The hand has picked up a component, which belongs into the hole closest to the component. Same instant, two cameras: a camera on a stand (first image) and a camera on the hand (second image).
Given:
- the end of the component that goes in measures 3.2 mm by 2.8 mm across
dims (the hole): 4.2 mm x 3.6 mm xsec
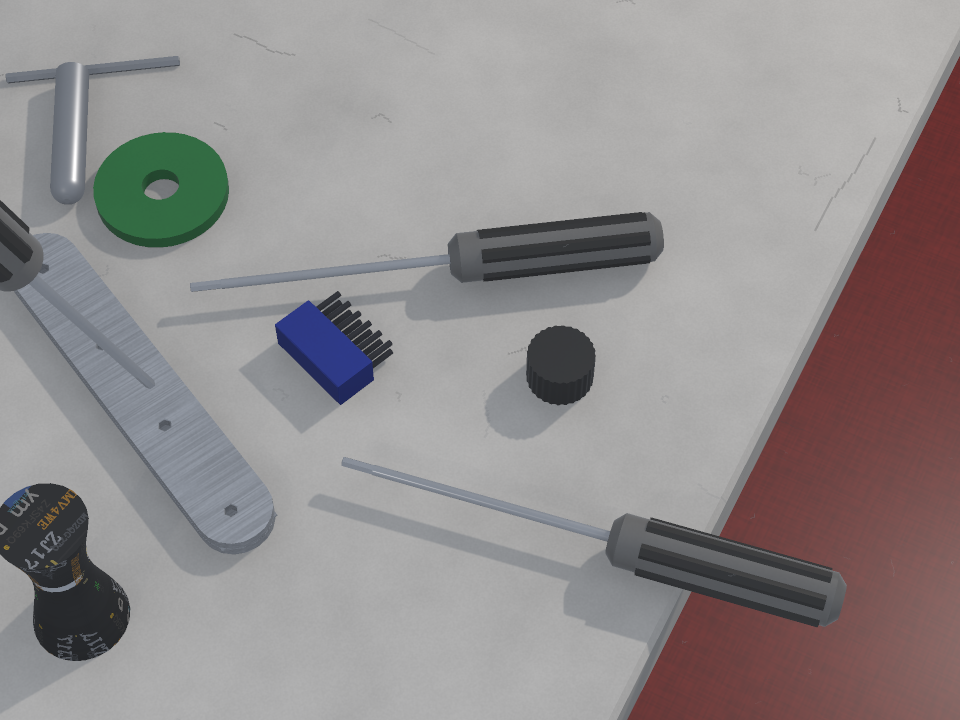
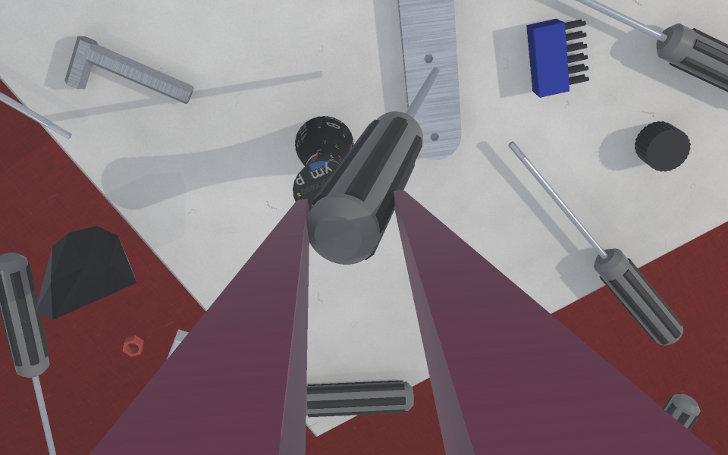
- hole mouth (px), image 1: (164, 425)
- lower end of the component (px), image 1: (150, 384)
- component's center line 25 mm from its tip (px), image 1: (115, 353)
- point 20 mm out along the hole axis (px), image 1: (154, 391)
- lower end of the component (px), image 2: (435, 70)
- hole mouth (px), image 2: (428, 58)
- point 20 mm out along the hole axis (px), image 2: (435, 68)
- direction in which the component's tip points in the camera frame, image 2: [0.23, -0.44, 0.87]
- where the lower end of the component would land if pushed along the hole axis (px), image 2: (427, 58)
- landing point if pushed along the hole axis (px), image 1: (163, 425)
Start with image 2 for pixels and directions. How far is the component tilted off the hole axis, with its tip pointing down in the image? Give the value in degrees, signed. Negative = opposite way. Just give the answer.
-1
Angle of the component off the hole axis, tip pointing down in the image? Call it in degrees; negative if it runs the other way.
-1
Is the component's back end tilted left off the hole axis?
yes
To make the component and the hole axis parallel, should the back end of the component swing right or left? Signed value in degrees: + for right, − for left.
17
